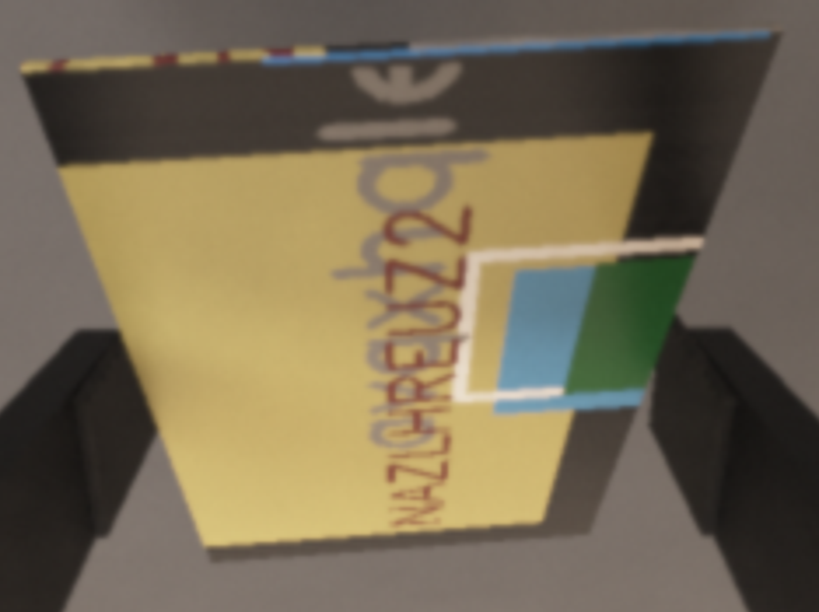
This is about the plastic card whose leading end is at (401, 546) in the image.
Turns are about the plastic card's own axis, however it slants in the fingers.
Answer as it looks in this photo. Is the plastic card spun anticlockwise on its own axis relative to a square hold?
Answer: Yes
